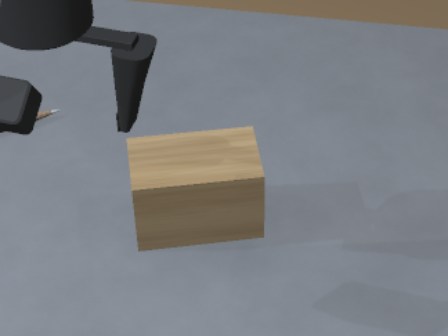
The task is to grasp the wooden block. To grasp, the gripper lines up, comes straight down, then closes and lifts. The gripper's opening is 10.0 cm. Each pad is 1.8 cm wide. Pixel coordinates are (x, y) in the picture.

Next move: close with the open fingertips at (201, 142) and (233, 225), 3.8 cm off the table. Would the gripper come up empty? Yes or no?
No
